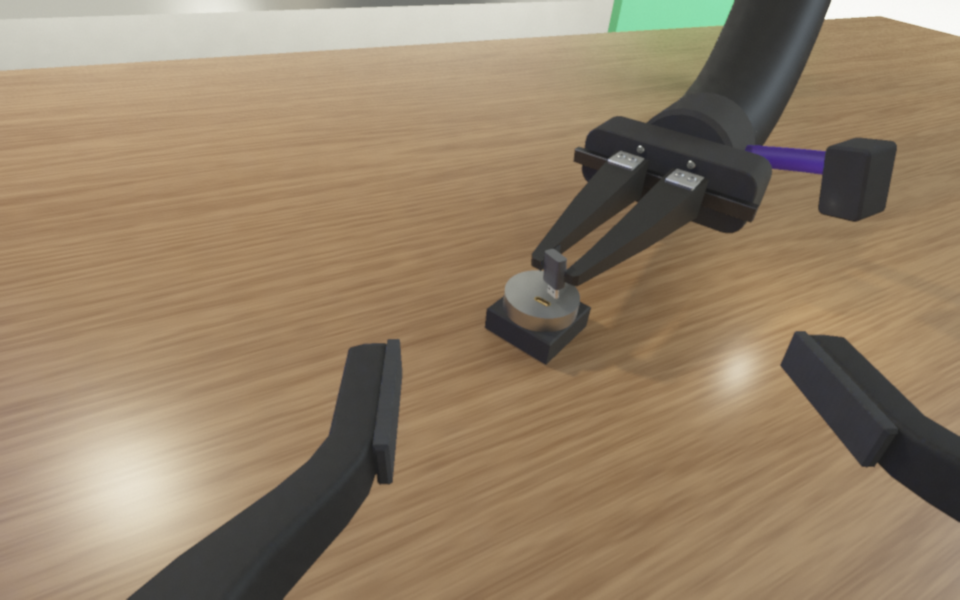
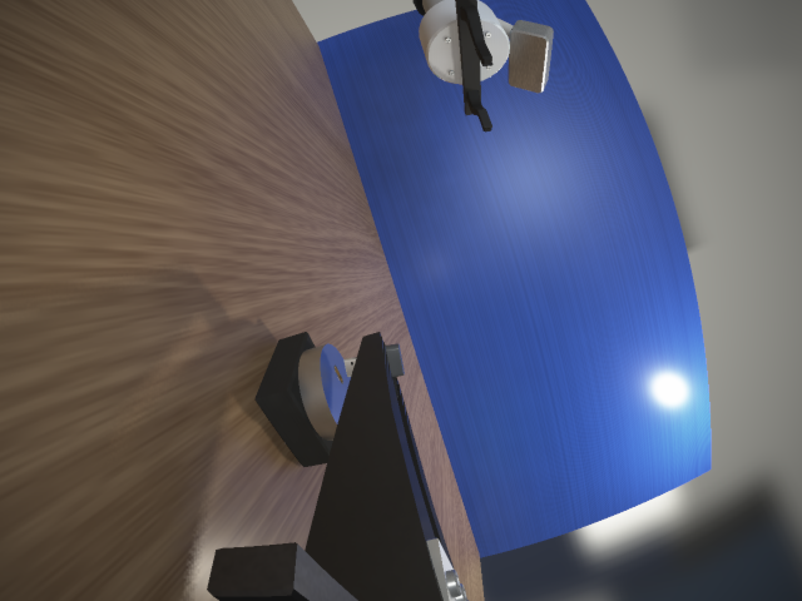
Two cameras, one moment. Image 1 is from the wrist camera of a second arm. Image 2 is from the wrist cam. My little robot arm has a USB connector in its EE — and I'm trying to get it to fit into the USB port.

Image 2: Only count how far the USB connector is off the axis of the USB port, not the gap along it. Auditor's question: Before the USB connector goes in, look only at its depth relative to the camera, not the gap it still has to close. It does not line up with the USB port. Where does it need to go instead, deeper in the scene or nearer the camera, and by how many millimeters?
Deeper in the scene, 4.3 mm
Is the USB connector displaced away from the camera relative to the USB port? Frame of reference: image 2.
No
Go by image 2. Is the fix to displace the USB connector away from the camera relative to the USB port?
Yes
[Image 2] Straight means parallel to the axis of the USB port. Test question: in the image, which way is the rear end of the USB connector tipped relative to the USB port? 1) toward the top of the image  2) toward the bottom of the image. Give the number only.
2
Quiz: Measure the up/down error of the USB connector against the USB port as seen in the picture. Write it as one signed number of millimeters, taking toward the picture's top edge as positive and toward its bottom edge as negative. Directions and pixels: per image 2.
+1.9 mm
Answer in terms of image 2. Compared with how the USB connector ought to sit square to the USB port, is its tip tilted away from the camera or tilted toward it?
Toward it
